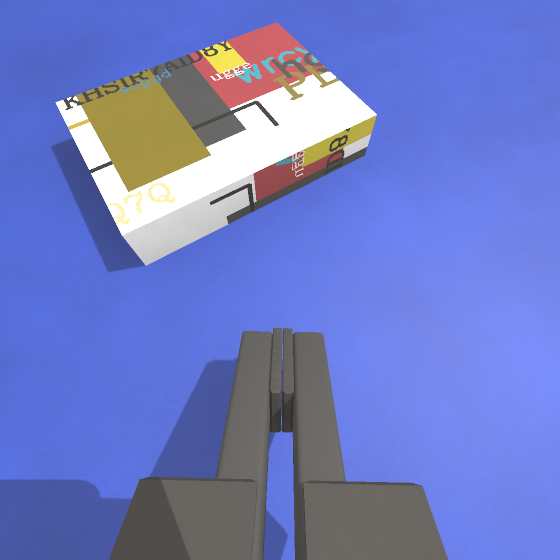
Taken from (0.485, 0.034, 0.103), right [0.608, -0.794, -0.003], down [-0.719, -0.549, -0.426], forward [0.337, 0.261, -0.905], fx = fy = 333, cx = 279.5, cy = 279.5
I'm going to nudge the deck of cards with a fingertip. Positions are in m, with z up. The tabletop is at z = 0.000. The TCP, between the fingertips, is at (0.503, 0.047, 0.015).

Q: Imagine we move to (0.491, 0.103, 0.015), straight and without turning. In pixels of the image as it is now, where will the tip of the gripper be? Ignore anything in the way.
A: (109, 265)

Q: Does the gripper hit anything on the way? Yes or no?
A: No

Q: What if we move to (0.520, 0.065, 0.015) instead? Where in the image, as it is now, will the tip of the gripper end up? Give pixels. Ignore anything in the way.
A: (270, 264)

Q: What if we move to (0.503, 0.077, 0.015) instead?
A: (201, 285)
